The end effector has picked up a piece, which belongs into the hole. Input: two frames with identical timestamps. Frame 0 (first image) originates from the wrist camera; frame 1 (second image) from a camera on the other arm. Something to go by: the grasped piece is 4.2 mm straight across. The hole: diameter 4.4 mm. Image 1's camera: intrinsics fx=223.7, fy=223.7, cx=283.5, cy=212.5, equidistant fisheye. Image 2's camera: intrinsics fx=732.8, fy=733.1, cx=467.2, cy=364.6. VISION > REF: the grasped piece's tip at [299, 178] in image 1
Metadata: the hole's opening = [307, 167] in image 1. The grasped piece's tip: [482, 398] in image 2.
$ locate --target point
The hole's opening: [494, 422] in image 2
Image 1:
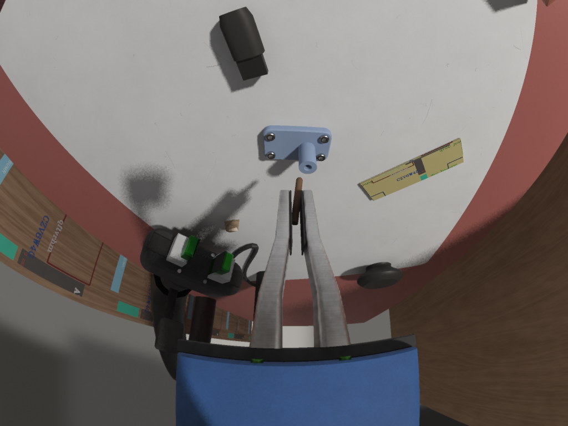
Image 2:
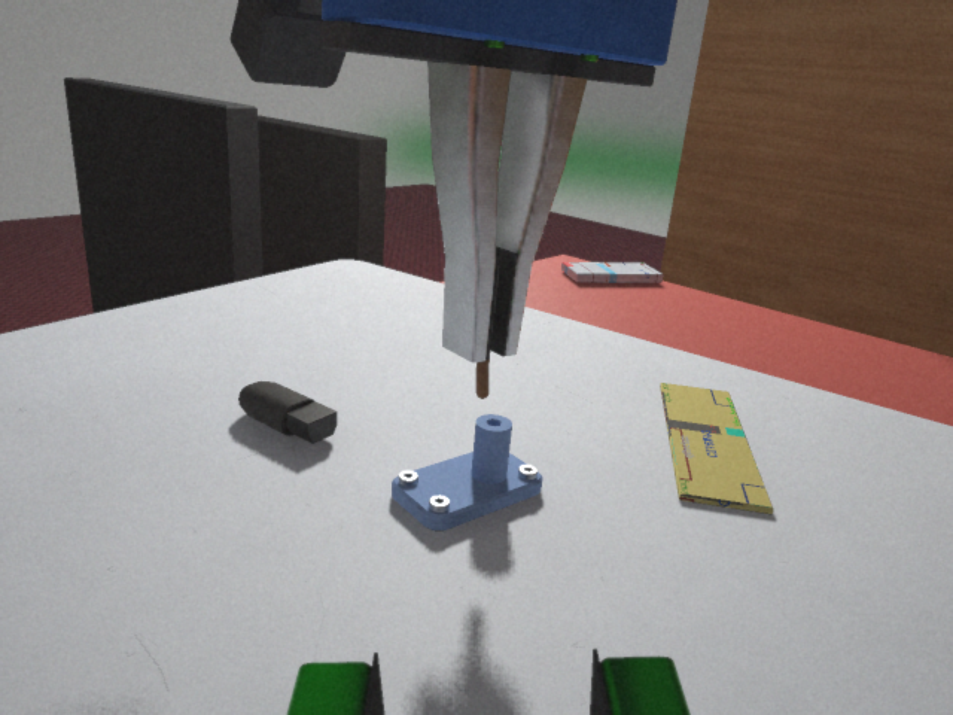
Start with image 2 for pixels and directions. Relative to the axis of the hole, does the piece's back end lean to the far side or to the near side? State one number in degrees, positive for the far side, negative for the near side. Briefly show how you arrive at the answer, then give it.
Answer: If it were straight, the piece would be seen about 65° from end-on
It's seen about 61° from end-on
Its back end leans 65 - 61 = 4° to the near side, so its tip points to the far side
Final answer: -4
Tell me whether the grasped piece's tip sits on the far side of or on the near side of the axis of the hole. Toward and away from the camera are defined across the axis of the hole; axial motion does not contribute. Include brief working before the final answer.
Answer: Image 2: tip at [482, 398], hole at [494, 422]
Image 1: tip at [299, 178], hole at [307, 167]
Let g be the gap along the axis, d the offset away from image 2's camera, and s the offset to the right in image 2
s ≈ -4.5 mm
In image 2 it looks 7.4 mm out along the axis: 0.89 g + 0.45 d = 7.4
In image 1 it looks 6.3 mm out along the axis: 0.71 g - 0.46 d + 0.54 s = 6.3
Solving: g = 10.1 mm, d = -3.5 mm
Final answer: near side
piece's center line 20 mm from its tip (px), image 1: [296, 203]
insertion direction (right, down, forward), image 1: [0.03, -0.83, 0.55]
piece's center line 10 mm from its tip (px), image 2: [482, 370]
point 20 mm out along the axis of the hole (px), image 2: [499, 366]
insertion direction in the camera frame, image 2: [-0.07, 0.92, 0.38]
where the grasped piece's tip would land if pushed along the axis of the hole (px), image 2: [480, 426]
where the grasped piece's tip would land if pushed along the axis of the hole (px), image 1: [299, 166]
